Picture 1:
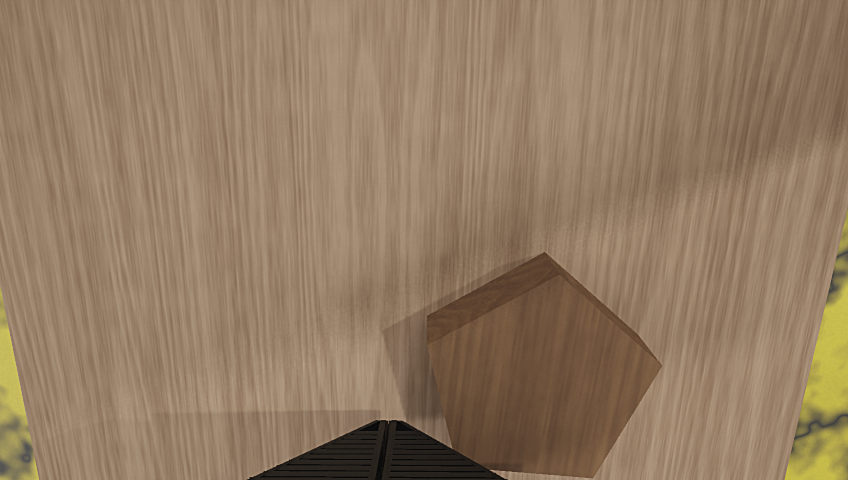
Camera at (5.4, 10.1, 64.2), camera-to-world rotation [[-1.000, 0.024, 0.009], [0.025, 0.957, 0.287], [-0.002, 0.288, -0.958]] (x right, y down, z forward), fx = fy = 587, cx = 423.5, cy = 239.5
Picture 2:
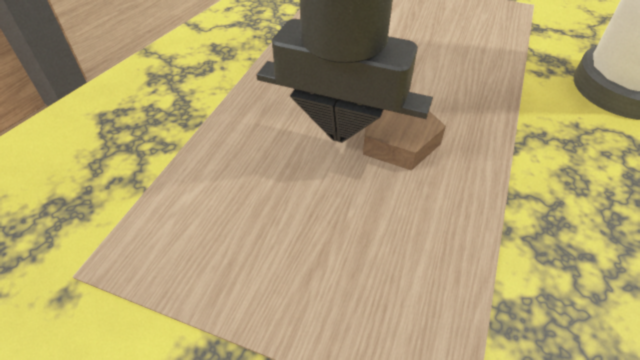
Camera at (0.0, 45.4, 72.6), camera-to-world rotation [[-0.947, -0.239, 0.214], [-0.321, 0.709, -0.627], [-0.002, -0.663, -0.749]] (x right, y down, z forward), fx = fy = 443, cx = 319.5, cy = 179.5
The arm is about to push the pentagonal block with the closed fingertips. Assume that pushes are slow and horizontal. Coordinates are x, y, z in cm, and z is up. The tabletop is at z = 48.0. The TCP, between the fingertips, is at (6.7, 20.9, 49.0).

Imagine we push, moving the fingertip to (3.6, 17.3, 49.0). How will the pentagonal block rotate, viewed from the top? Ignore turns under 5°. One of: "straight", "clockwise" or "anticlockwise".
clockwise
